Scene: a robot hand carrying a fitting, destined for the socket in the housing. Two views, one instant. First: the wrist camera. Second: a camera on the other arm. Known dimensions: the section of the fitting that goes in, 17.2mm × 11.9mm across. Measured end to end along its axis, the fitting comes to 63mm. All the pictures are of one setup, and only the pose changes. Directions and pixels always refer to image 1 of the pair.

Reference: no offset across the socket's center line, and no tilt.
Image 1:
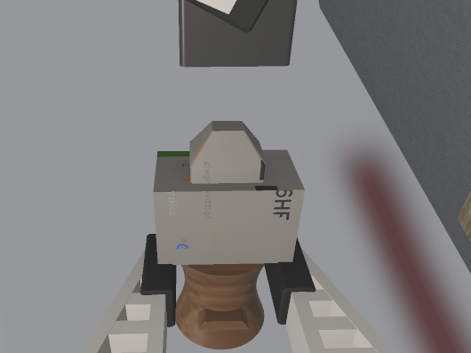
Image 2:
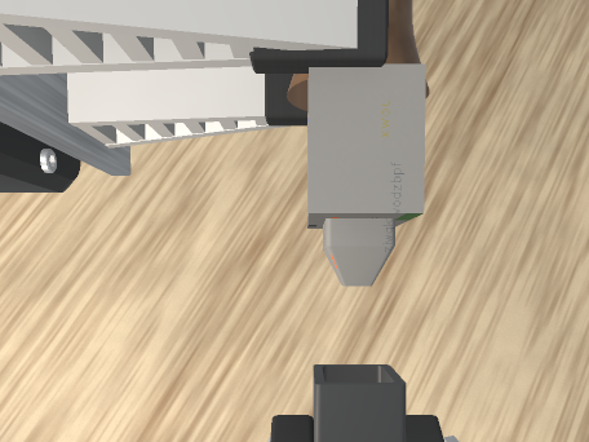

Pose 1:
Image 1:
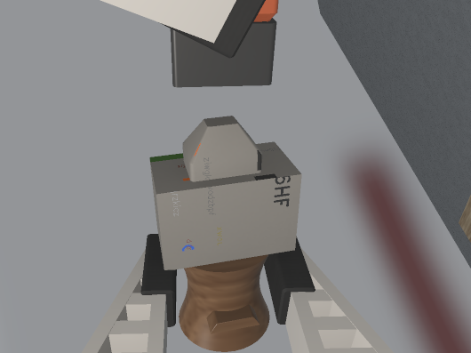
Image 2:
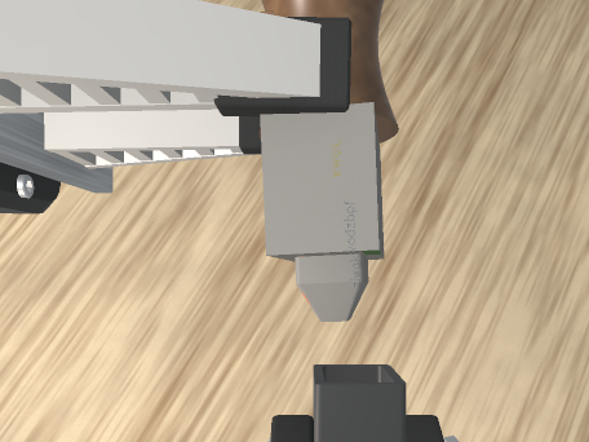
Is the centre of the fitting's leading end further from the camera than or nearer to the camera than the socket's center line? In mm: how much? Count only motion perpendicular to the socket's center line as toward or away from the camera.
3.7 mm nearer
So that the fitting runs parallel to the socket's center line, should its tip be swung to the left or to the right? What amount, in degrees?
2.0 degrees right
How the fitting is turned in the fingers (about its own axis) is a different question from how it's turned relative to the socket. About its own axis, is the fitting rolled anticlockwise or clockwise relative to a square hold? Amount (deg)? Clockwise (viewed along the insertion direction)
9.0 degrees clockwise
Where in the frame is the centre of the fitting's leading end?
(220, 121)
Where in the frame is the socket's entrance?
(219, 74)
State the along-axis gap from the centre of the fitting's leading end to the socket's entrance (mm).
9.9

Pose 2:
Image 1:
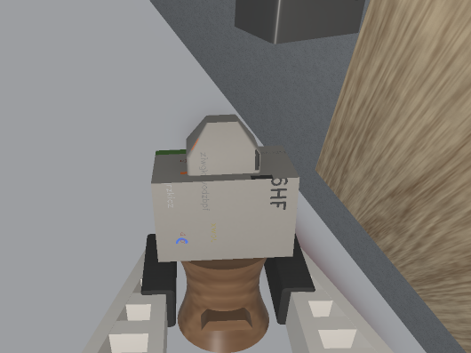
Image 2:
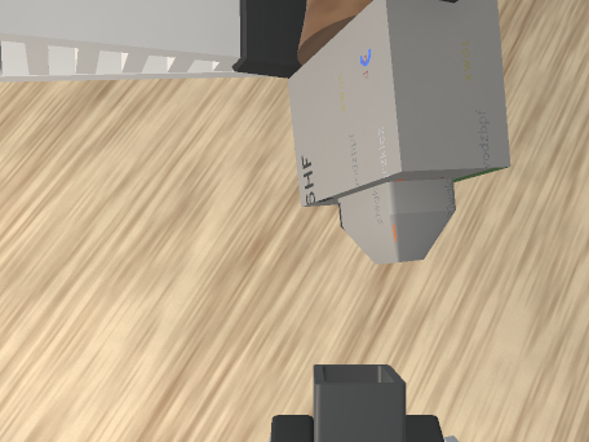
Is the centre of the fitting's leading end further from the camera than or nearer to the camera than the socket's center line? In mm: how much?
2.5 mm nearer
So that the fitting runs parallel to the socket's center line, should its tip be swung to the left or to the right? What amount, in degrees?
3.1 degrees right
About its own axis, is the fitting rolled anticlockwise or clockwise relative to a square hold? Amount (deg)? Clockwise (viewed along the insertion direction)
0.1 degrees anticlockwise
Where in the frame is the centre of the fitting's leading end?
(221, 118)
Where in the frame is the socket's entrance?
(294, 28)
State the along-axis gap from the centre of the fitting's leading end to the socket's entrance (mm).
20.6
